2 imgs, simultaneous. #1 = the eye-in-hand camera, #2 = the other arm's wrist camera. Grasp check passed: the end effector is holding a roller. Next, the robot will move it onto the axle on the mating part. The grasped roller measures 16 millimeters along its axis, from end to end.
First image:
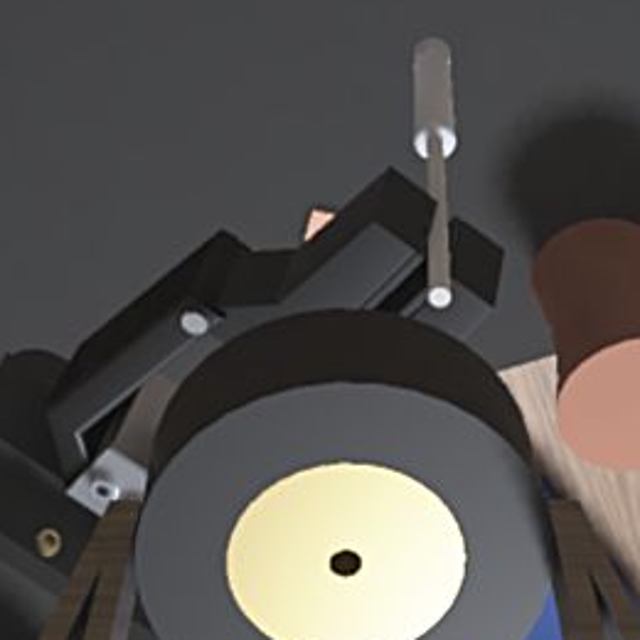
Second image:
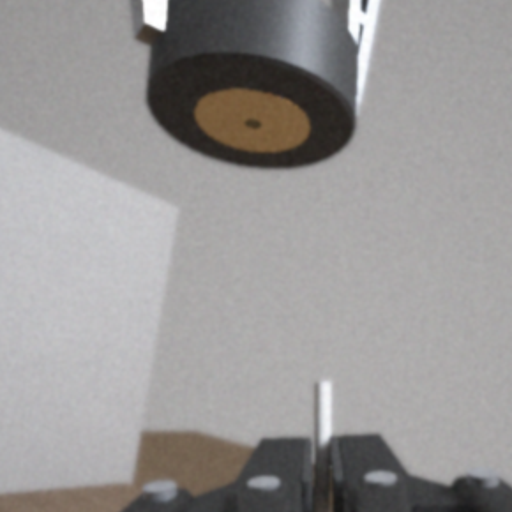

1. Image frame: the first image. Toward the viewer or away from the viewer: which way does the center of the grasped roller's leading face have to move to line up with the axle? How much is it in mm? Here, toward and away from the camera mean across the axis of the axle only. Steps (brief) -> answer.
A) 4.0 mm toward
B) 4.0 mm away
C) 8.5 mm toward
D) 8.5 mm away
The first image: leading end at (341, 472), axle at (439, 297)
The second image: leading end at (253, 124), axle at (322, 382)
Let g be the gap along the axis, d the offset away from the first image's camera, and s the offset to the right in the first image
s ≈ -12.5 mm
In the first image it looks 19.8 mm out along the axis: 0.5 g + 0.87 d + 0.05 s = 19.8
In the second image it looks 55.6 mm out along the axis: 1.0 g + 0.03 d - 0.02 s = 55.6
Solving: g = 55.6 mm, d = -8.5 mm
Answer: D
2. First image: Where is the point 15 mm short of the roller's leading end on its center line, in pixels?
(345, 559)
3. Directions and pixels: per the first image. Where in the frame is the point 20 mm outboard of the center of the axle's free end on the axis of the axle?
(442, 368)
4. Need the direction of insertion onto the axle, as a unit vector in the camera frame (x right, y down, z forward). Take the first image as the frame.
[0.05, -0.35, 0.93]
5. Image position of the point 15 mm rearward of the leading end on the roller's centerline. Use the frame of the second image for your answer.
(258, 59)
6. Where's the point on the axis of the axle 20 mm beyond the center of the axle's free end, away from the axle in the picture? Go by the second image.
(322, 288)
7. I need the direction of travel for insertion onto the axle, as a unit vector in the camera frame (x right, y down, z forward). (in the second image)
[0.00, 1.00, -0.06]
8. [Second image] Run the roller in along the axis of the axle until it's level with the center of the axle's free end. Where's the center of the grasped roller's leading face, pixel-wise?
(251, 381)
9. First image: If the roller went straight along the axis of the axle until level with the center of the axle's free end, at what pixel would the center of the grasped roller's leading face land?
(359, 247)
